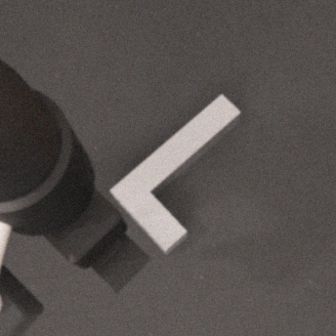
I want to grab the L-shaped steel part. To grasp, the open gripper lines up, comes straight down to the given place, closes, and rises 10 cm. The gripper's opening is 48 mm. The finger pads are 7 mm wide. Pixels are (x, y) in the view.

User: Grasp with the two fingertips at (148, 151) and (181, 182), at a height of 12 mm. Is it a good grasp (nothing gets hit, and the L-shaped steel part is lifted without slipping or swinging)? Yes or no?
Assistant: Yes
